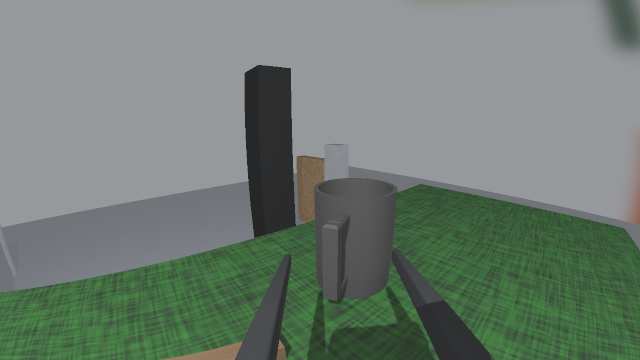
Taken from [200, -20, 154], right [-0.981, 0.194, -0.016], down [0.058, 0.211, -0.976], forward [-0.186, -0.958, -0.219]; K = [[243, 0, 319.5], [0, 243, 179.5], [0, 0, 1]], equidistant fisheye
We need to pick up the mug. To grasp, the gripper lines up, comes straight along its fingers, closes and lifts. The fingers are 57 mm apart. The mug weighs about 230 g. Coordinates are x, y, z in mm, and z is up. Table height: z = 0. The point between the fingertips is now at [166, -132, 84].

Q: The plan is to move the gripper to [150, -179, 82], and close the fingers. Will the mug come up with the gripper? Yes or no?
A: Yes

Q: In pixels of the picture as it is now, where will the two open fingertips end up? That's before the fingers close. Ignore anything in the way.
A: [308, 225] and [383, 222]
